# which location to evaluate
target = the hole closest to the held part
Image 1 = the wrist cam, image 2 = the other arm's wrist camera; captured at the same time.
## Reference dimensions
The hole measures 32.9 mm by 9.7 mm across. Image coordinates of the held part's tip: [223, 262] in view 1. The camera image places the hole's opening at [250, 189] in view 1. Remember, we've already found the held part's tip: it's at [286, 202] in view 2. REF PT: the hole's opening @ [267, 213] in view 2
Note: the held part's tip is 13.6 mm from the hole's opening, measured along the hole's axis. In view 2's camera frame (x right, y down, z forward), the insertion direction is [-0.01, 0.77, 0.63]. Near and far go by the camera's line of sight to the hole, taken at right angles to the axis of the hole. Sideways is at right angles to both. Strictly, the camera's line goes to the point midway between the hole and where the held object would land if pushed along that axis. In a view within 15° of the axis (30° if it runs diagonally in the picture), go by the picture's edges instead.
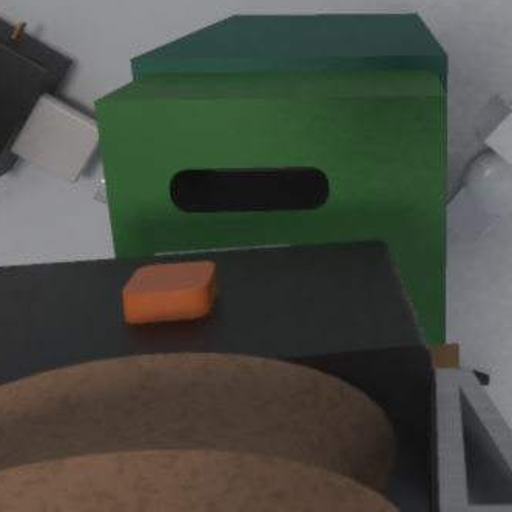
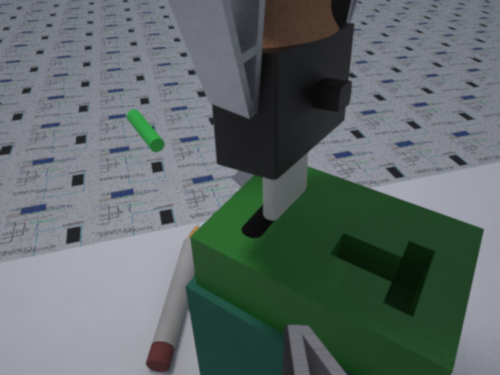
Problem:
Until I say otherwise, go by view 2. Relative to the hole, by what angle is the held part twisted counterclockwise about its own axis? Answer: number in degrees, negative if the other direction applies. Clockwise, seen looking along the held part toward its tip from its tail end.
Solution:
0.0
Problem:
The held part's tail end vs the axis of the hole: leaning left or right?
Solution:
Left
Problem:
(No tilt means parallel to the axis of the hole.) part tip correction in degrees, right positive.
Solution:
-2.9
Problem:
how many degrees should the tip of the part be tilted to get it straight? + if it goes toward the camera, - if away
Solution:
-8.5°
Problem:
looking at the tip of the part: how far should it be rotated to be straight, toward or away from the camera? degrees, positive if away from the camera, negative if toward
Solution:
+8.5°
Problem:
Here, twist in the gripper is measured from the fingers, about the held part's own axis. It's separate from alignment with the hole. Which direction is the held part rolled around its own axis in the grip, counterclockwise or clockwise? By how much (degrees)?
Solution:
Counterclockwise, 0.9°
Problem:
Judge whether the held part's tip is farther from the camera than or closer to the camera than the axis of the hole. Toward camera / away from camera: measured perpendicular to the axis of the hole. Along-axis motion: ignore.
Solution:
Closer
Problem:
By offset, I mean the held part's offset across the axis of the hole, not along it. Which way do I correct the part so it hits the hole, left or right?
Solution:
left
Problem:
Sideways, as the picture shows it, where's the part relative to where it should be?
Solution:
Too far right
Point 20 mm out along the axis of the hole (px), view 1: [229, 228]
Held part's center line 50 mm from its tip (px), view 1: [173, 406]
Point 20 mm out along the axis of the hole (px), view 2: [269, 176]
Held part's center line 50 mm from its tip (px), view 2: [289, 74]
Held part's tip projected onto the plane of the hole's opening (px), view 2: [283, 226]
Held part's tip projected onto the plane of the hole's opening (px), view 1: [238, 233]
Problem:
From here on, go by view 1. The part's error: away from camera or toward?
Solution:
Away from the camera.
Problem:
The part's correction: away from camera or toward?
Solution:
Toward the camera.
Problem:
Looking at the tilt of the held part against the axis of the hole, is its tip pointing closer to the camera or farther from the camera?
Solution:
Farther
